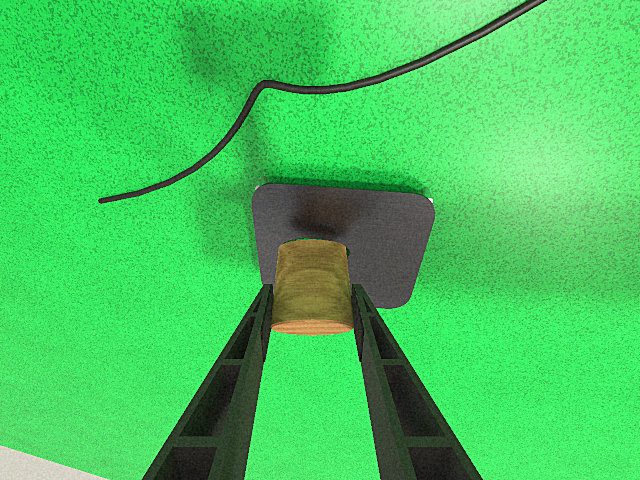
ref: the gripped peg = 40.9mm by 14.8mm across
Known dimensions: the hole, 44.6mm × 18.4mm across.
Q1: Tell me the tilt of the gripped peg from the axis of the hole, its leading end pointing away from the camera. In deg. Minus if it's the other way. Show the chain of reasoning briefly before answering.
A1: If it were straight, the gripped peg would be seen about 40° from end-on
It's seen about 46° from end-on
Its tail end leans 46 - 40 = 6° away from the camera, so its leading end points toward the camera
Answer: -6

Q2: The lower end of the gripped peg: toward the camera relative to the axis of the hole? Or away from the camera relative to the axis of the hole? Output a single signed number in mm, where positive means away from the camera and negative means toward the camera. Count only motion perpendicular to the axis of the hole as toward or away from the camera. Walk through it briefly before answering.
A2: Leading end at [312, 247], hole at [315, 250]
Gap along the axis ≈ 10.0 mm
Pushed straight in, it lands at [314, 237]
Its miss has a component of 12.8 px toward the camera
Scale that way ≈ 1.21 px/mm
Offset = 12.8 / 1.21 = 10.6 mm
Answer: -10.6

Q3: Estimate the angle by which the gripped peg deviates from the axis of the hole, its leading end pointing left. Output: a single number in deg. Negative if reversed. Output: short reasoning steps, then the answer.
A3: Leading end at [312, 247]
50 mm back along its center line: [312, 320]
If it were straight, that would be at [298, 311]
The difference has a component of 15.5 px right
At about 2.05 px/mm, that's 15.5 / 2.05 = 7.6 mm
Its tail end leans asin(7.6 / 50) = 9° that way, so its leading end points left
Answer: +9
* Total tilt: 11°
